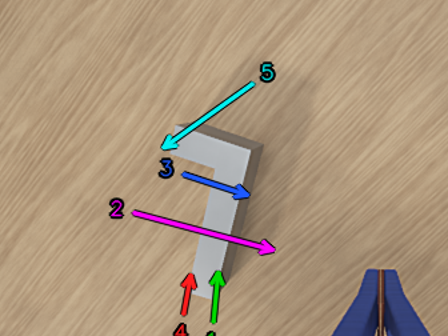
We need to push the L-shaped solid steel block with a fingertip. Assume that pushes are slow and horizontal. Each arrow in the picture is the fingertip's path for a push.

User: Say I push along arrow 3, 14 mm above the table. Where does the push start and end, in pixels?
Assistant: From [184, 174] to [246, 194]

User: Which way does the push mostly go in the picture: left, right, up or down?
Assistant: right

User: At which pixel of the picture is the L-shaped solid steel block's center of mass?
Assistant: [221, 203]

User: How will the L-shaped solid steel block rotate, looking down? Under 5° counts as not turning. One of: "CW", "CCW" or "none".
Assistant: CW
